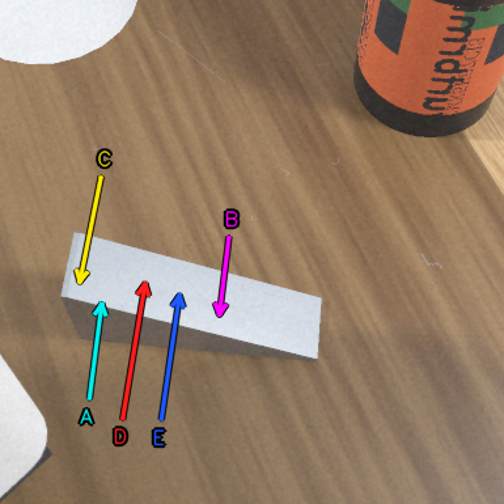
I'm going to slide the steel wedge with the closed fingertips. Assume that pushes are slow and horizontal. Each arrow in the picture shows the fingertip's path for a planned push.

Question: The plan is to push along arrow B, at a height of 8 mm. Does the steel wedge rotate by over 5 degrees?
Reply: Yes.
